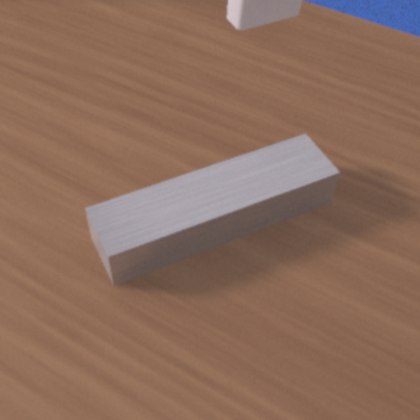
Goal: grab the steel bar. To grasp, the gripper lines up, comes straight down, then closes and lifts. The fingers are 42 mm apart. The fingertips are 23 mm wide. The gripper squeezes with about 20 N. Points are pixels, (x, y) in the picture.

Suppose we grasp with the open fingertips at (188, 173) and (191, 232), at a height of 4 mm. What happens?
A finger hits the steel bar on the way in.
